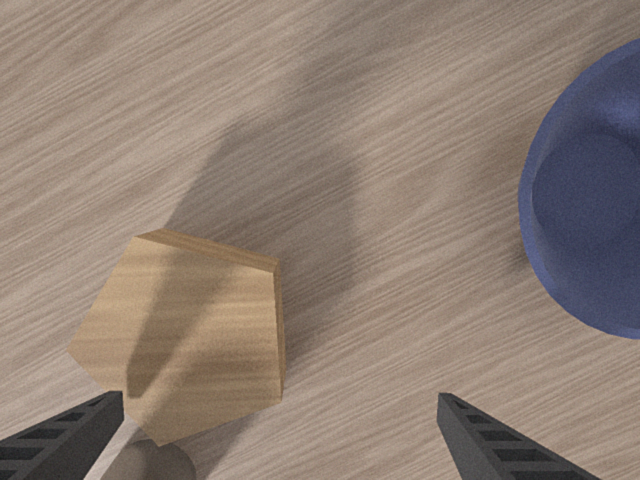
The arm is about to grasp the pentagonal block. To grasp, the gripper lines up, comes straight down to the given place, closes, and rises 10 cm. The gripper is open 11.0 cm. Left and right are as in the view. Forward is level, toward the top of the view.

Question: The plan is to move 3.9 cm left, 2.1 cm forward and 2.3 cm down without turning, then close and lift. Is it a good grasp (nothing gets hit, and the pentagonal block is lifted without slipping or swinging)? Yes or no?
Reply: Yes

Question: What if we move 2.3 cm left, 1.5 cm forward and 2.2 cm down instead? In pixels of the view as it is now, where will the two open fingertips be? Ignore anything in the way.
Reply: (92, 337) and (365, 339)

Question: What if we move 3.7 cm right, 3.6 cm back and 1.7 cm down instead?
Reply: (241, 462) and (507, 463)
